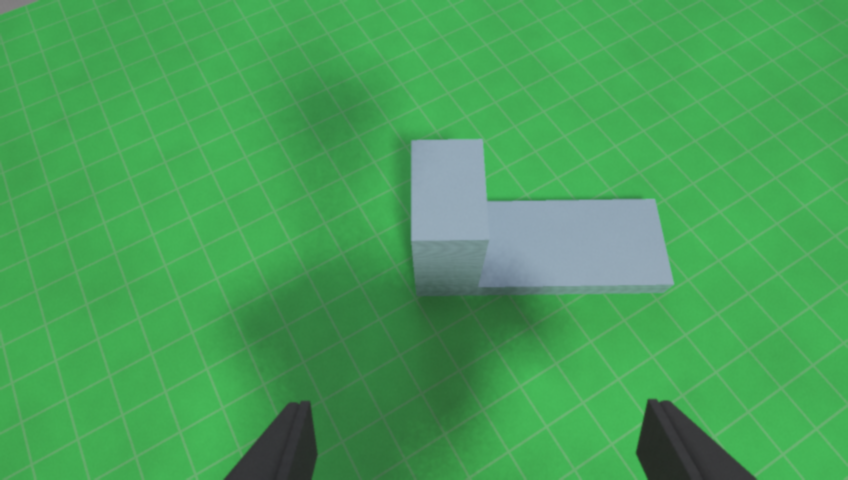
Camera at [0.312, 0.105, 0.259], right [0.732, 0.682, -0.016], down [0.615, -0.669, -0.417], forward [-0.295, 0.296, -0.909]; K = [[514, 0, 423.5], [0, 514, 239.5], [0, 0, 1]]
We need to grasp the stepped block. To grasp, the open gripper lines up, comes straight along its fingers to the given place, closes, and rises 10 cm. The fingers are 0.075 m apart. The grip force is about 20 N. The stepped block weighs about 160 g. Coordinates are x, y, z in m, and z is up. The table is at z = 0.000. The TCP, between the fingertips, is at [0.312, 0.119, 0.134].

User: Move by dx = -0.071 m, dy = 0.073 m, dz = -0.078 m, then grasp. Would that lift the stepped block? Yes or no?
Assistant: Yes

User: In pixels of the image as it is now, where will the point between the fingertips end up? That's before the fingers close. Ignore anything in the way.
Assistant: [447, 202]

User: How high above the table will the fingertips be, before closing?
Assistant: 0.055 m

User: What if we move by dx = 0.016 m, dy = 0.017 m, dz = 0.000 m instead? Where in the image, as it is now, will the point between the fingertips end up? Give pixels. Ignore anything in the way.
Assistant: [579, 419]

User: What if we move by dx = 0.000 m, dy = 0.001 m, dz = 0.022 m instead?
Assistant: [487, 414]
